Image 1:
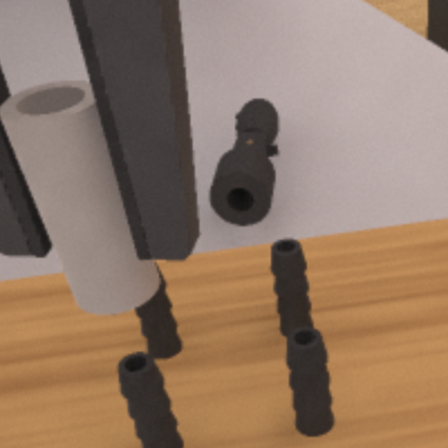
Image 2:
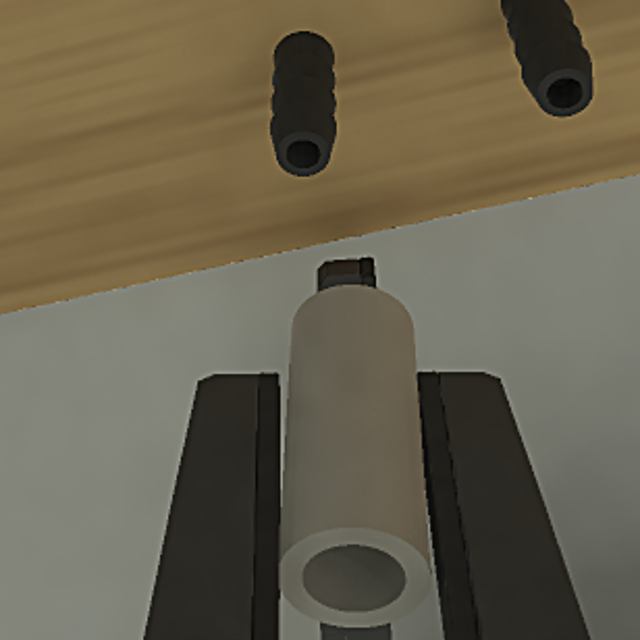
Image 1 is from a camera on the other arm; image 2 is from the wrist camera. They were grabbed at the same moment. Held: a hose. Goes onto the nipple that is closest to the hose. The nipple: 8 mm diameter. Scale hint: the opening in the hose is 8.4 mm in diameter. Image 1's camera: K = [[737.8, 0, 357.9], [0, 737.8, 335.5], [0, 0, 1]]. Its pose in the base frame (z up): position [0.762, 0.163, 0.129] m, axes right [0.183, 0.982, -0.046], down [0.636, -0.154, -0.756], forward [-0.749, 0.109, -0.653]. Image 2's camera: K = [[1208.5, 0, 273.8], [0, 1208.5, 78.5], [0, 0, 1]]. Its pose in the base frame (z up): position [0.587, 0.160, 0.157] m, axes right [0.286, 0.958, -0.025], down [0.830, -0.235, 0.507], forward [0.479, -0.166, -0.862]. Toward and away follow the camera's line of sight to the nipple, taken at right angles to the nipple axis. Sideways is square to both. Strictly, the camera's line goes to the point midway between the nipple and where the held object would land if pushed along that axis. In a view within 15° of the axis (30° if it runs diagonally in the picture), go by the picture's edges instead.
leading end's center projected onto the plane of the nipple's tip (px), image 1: (151, 392)
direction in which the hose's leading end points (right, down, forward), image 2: [0.05, -0.51, 0.86]
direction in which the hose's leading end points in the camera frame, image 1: [0.07, 0.76, 0.65]
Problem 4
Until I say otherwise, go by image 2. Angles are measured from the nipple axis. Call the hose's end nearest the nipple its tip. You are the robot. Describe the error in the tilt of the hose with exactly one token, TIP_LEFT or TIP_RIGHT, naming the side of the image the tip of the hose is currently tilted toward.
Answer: TIP_RIGHT
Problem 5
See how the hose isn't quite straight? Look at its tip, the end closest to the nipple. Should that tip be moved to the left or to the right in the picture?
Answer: Left
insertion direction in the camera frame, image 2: [0.03, -0.51, 0.86]
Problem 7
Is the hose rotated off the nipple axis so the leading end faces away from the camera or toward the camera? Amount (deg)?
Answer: 0 degrees
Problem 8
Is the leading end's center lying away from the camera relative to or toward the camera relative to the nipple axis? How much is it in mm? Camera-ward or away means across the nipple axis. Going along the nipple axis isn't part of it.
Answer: away, 7.0 mm
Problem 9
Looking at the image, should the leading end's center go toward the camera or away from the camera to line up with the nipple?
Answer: toward
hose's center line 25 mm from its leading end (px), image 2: (353, 535)
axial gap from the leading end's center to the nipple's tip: 21.6 mm
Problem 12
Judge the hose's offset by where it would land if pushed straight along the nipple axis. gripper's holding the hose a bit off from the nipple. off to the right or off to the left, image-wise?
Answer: to the right
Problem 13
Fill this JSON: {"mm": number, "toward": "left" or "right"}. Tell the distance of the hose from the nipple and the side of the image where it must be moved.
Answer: {"mm": 4.9, "toward": "left"}
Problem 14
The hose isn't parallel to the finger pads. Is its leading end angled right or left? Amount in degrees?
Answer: right, 3 degrees
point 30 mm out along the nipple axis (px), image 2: (301, 336)
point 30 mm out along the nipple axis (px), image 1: (86, 216)
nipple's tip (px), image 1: (135, 363)
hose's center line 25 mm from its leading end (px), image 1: (62, 132)
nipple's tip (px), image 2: (303, 154)
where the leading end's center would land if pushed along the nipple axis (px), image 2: (346, 203)
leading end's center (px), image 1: (118, 289)
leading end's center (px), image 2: (352, 330)
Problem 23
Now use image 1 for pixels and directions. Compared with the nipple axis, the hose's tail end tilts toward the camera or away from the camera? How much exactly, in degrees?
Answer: away, 1 degree
